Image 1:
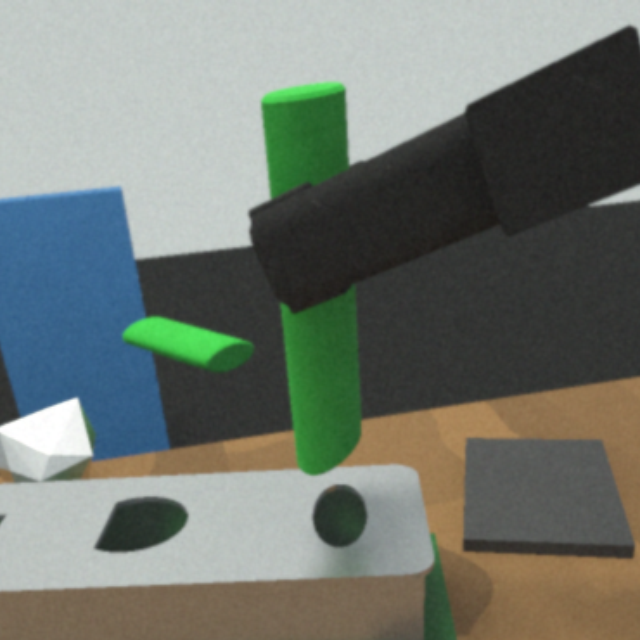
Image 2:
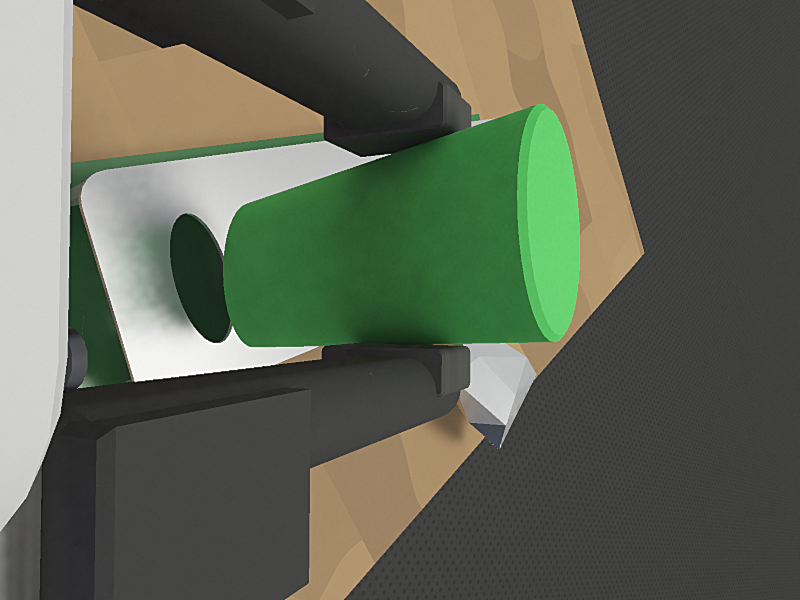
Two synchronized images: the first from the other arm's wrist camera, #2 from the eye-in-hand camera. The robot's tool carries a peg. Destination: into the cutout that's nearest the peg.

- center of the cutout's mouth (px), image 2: (203, 279)
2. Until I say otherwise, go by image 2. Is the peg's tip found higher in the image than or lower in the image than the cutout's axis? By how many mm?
lower, 0.6 mm
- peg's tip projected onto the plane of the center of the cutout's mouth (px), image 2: (209, 280)
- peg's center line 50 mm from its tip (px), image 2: (365, 254)
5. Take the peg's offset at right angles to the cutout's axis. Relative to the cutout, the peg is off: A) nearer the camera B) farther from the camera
B
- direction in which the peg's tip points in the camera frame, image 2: [-0.68, 0.06, 0.73]
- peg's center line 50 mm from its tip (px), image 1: (318, 287)
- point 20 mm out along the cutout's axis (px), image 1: (336, 459)
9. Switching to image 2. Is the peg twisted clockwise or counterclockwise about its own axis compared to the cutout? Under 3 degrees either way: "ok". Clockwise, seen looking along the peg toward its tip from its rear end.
clockwise
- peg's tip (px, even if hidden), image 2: (250, 275)
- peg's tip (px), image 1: (330, 446)
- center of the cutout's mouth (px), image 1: (339, 513)
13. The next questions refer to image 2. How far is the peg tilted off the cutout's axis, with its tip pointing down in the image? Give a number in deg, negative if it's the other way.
2
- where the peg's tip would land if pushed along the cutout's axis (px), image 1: (334, 512)
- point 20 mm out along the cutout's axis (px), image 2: (235, 275)
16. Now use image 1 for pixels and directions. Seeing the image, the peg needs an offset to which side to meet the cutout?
The right
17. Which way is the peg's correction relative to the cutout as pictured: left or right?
Right
